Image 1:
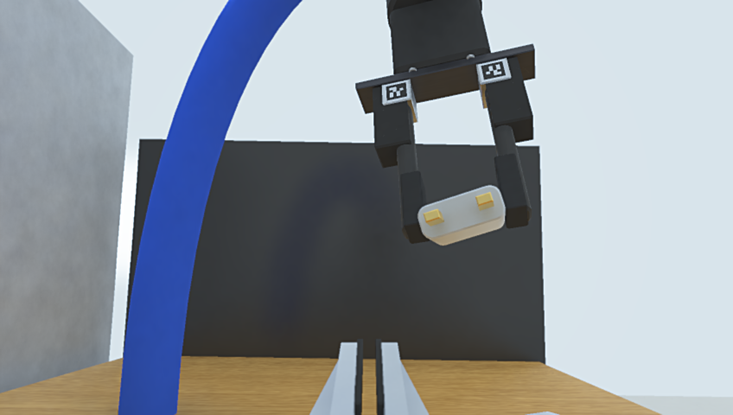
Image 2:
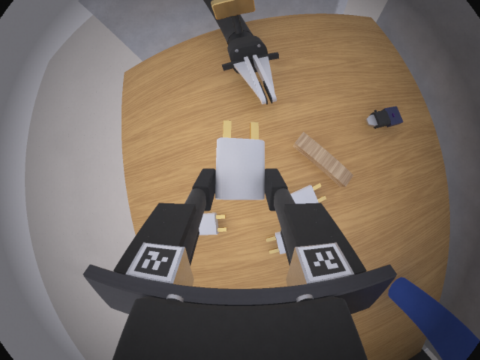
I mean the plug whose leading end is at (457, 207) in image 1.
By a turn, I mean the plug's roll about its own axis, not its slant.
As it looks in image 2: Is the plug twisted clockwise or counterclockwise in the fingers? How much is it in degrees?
clockwise, 8 deg
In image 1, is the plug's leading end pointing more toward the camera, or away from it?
toward
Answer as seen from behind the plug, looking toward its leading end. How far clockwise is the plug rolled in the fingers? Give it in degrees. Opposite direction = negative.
8
